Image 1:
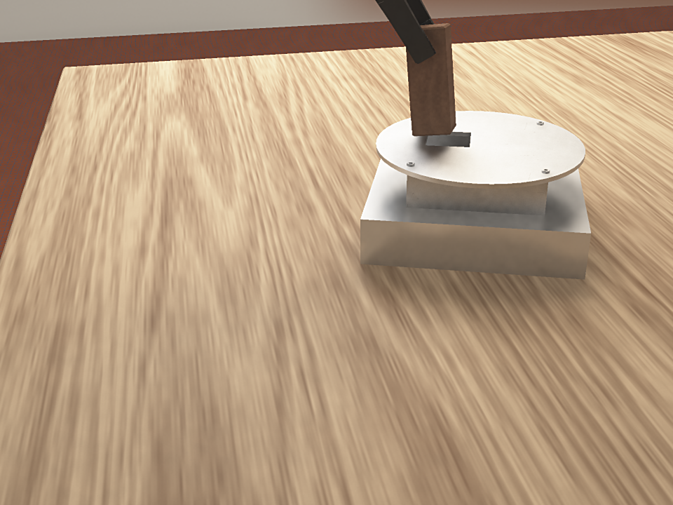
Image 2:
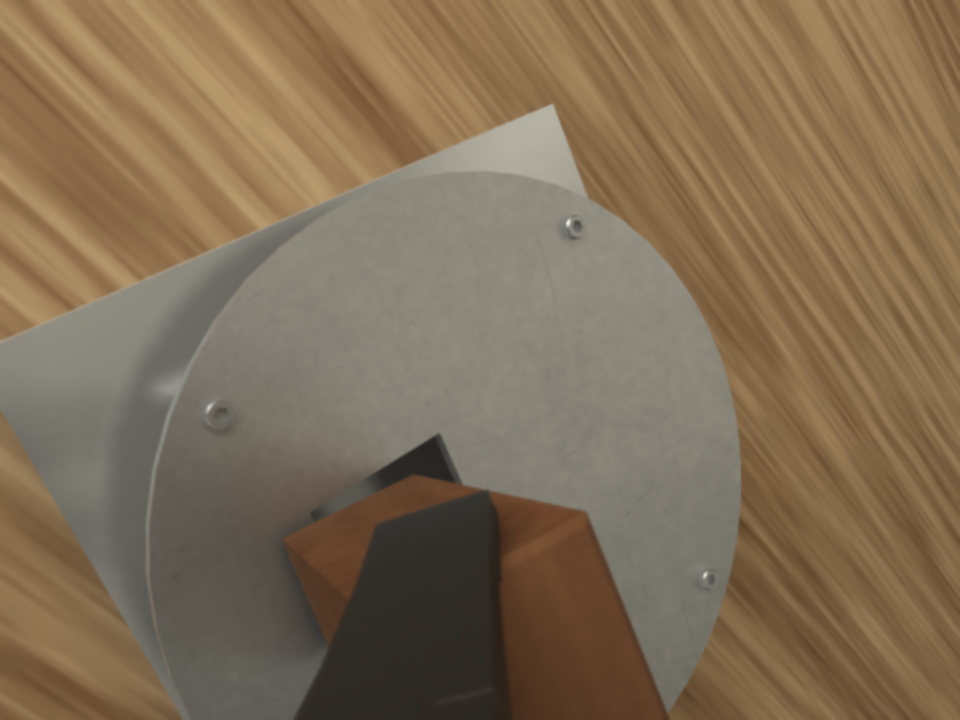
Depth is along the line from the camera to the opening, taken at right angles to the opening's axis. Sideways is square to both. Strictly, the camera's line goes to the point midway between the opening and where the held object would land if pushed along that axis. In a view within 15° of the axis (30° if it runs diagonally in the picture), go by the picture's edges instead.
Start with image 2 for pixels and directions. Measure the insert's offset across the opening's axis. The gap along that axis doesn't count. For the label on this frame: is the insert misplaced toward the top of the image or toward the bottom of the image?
Bottom
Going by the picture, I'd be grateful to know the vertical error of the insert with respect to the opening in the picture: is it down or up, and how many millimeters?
Down, 8.4 mm
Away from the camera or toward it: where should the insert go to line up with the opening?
Away from it
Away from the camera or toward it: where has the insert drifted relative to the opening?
Toward it
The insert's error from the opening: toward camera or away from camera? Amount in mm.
Toward camera, 5.6 mm.
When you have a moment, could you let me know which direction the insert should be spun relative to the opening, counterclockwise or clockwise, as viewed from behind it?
Counterclockwise
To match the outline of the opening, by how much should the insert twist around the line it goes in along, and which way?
Anticlockwise, 4.7°.
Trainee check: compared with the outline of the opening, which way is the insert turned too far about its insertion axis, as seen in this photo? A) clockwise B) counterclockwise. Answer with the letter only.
A
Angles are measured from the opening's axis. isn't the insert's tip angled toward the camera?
no
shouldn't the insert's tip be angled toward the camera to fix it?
yes
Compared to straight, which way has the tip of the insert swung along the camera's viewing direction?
Away from the camera
